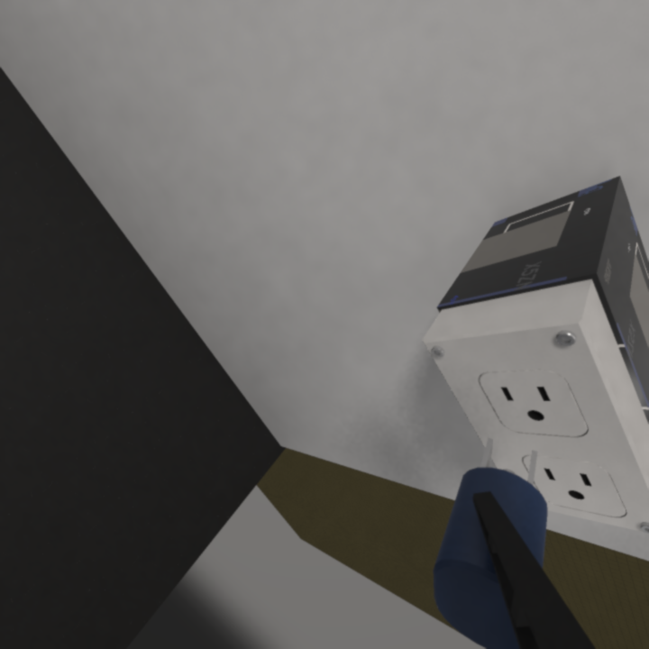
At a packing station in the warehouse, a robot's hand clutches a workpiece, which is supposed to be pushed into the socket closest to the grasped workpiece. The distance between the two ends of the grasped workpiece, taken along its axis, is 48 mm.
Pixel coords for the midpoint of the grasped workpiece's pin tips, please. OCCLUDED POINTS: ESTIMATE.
(510, 461)
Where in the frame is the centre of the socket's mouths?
(529, 404)
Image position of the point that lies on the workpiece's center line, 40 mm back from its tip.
(486, 578)
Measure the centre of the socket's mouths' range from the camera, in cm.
15.7 cm
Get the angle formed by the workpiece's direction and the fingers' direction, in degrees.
32°
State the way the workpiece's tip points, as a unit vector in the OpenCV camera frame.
[0.52, -0.48, 0.71]
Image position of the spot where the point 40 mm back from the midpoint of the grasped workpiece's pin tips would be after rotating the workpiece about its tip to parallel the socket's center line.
(471, 581)
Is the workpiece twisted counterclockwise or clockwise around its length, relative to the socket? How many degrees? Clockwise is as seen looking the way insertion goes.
clockwise, 23°
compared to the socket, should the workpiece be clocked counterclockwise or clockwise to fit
counterclockwise
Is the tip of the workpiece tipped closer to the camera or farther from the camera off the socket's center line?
farther
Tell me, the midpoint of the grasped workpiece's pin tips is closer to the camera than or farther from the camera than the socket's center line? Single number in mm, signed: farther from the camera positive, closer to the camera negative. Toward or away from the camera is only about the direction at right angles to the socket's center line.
1
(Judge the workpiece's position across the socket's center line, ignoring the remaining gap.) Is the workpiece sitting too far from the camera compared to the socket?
Yes
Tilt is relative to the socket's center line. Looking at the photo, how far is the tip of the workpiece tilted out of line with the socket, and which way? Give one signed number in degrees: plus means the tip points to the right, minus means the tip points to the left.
-4°
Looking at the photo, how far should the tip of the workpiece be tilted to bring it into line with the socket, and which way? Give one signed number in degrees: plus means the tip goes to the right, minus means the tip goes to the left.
4°
